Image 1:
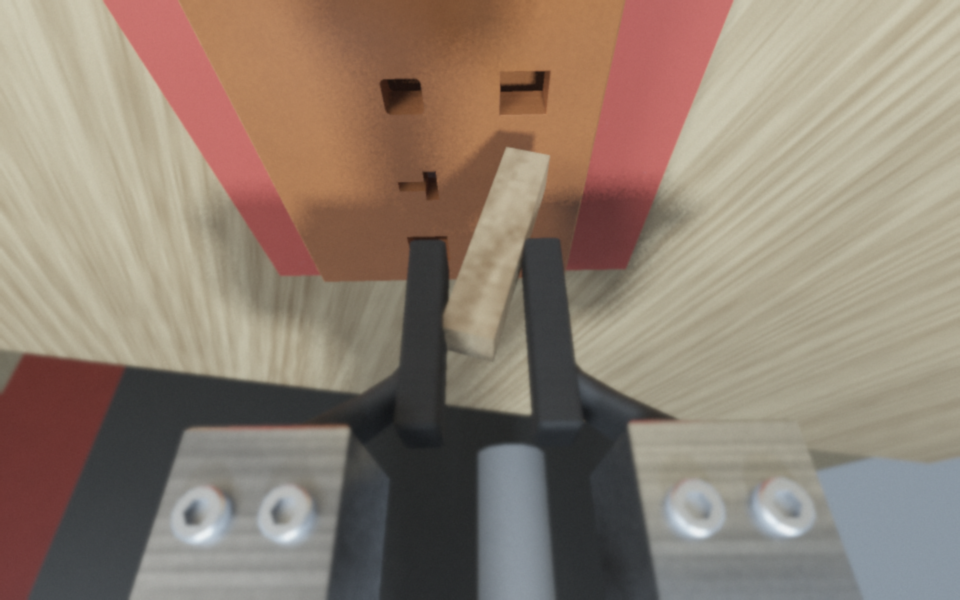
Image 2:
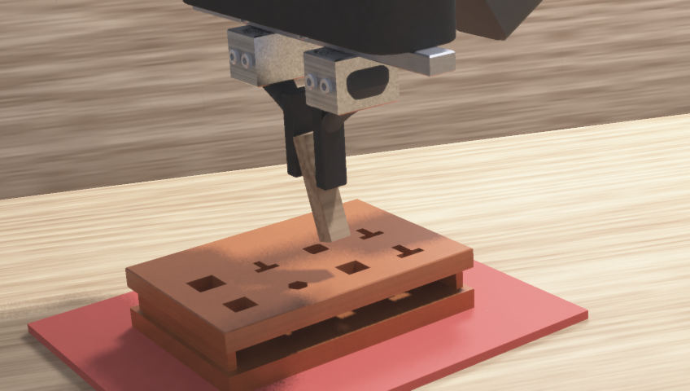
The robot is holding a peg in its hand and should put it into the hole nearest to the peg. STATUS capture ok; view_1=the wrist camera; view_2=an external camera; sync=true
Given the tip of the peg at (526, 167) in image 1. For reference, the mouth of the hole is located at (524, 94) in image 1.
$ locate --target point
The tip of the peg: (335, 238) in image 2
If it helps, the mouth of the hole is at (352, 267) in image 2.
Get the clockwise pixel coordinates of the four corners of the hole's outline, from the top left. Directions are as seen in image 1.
(500, 72), (550, 71), (546, 114), (499, 115)
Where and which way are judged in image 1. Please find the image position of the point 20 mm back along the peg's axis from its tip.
(496, 257)
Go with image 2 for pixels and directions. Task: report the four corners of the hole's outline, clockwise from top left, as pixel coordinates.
(334, 267), (355, 260), (370, 267), (349, 274)
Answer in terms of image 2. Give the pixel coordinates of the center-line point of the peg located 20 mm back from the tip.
(320, 180)
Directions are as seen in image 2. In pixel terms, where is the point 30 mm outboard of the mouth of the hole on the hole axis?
(347, 182)
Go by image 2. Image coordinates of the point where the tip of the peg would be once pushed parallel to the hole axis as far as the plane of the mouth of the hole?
(337, 272)
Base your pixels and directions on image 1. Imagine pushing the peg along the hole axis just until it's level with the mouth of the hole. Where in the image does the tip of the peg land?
(522, 123)
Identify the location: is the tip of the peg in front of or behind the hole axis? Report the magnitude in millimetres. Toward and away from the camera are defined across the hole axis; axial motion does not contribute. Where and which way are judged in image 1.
6.2 mm behind
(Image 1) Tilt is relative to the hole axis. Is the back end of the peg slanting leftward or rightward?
It slants leftward.
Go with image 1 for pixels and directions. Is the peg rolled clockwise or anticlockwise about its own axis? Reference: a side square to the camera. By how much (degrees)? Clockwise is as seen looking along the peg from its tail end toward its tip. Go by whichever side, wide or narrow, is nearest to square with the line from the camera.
10 degrees anticlockwise
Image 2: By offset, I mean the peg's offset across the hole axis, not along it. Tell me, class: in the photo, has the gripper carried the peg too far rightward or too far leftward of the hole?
It has carried it too far leftward.
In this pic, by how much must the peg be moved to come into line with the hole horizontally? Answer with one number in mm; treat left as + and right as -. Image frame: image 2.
-5.1 mm
